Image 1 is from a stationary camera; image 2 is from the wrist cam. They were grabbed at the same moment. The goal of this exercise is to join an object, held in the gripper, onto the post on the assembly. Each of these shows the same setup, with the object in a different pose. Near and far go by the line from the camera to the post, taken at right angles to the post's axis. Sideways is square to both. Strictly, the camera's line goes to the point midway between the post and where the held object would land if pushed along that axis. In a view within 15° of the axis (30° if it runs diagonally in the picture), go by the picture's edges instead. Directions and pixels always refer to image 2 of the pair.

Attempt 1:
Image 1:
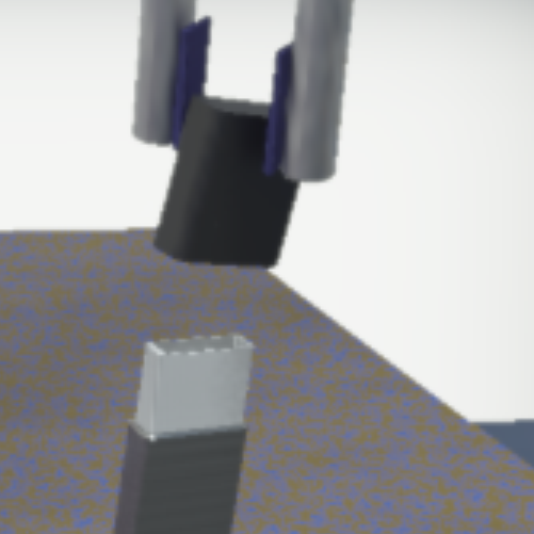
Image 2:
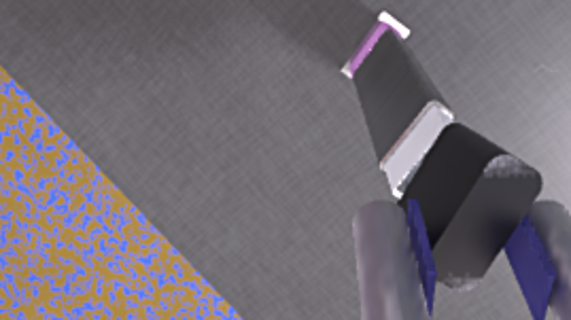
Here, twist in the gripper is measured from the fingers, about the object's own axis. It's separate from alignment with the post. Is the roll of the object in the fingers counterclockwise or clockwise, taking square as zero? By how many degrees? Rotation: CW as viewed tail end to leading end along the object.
29 deg clockwise

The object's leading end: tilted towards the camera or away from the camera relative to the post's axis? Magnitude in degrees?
6 deg away

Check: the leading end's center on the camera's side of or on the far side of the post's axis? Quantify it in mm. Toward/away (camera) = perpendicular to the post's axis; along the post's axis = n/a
4 mm to the camera's side

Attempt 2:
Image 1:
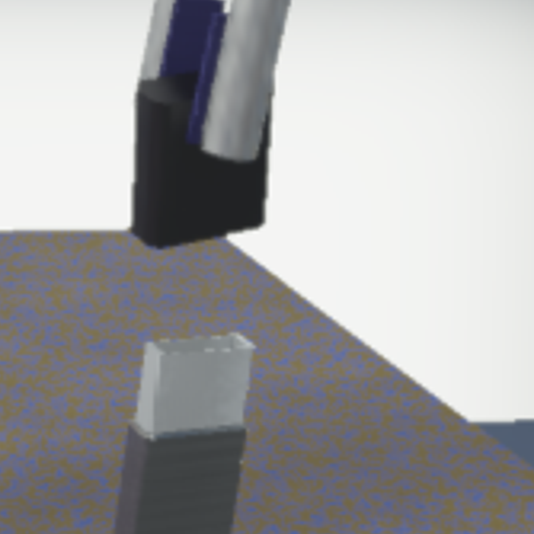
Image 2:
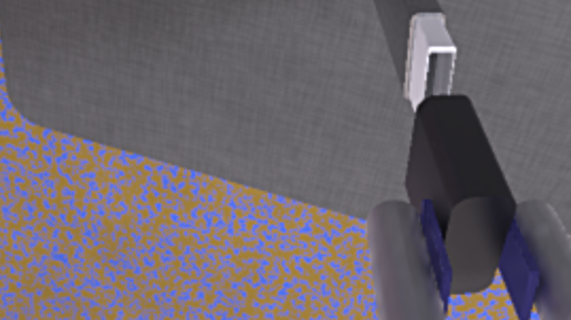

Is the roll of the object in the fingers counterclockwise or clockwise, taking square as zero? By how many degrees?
1 deg clockwise

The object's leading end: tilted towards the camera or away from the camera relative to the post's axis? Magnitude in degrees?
8 deg towards

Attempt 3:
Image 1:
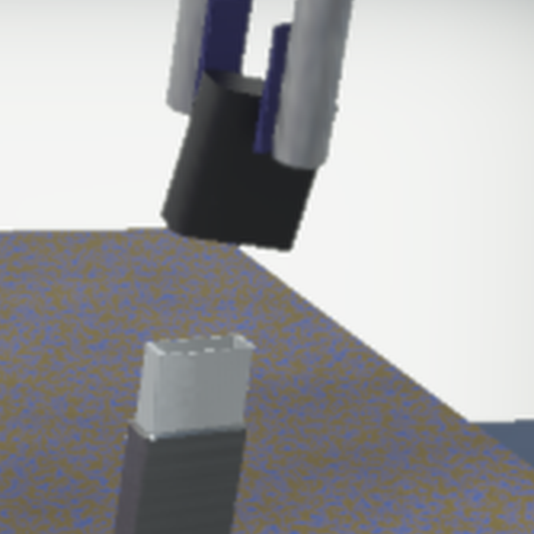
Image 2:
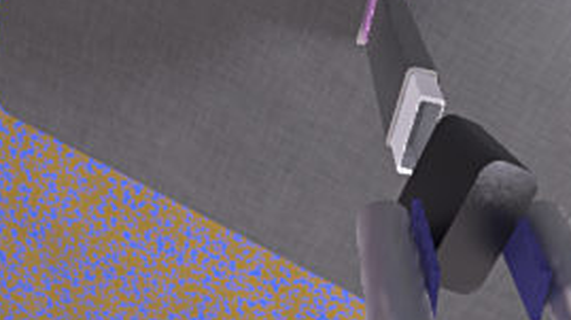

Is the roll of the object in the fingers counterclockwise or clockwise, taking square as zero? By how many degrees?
23 deg clockwise

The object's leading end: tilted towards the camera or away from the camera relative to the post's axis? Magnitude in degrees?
4 deg away

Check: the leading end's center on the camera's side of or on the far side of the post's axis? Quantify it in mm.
1 mm to the camera's side

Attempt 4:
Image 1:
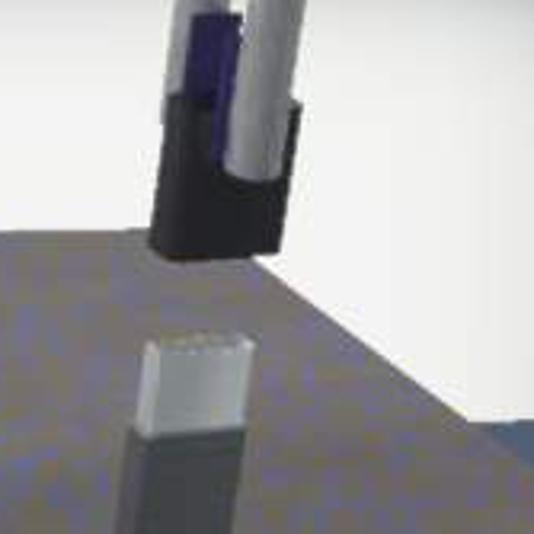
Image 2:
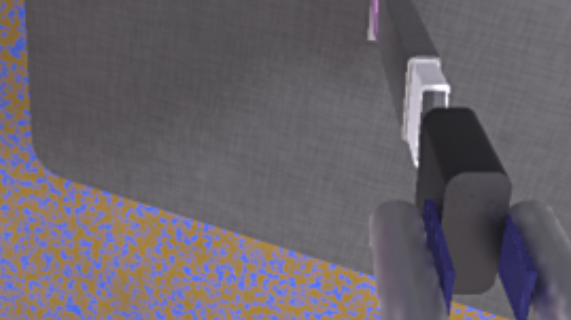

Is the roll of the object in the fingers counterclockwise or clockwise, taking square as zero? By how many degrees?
0 deg

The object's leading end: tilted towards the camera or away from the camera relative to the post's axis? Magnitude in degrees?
0 deg

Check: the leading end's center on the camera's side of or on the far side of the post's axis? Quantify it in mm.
0 mm

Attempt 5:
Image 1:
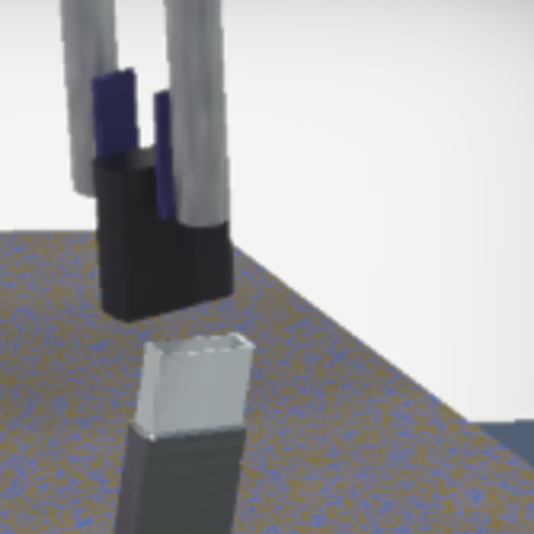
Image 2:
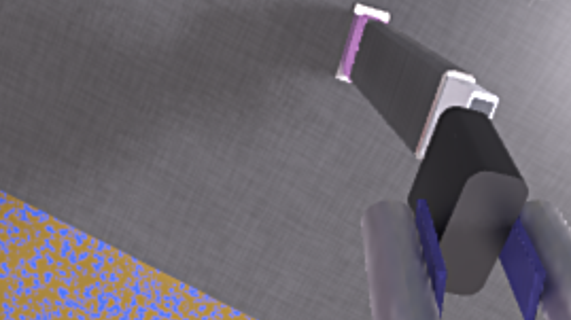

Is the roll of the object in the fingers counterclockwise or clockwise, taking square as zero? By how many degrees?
15 deg clockwise

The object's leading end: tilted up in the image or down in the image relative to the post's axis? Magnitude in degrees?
7 deg up

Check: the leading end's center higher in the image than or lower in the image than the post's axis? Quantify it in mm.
3 mm lower
